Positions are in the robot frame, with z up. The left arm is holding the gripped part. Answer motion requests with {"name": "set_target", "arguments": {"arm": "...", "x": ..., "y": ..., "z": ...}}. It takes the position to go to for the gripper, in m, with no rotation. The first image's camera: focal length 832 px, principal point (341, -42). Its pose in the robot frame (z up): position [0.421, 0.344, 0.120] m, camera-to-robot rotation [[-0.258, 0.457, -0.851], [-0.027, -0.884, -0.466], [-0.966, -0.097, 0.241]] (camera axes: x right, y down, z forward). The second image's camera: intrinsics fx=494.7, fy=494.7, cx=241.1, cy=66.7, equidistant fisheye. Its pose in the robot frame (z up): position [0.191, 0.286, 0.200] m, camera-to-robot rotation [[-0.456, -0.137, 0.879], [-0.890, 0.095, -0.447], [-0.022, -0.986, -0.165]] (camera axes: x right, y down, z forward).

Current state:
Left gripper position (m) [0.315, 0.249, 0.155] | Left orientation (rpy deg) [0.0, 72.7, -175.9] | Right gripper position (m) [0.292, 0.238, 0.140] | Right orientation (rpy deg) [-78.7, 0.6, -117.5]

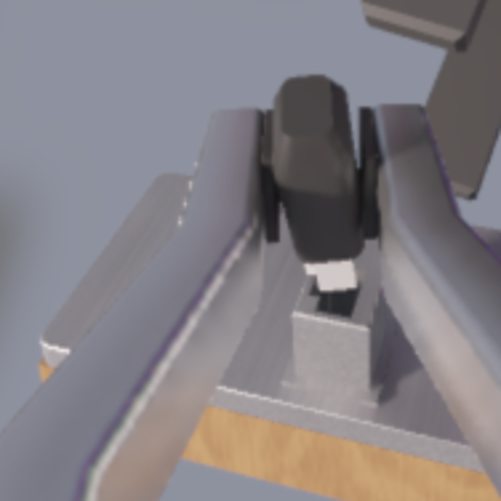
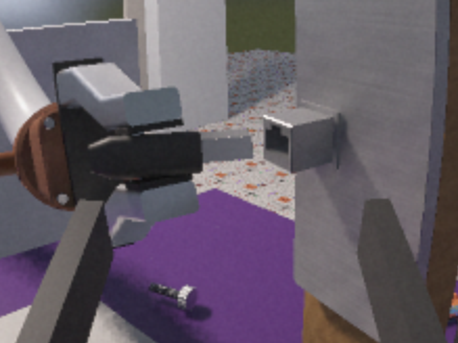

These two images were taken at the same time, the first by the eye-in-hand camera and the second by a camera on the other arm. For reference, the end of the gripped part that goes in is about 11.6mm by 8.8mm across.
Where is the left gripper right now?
[0.315, 0.249, 0.155]
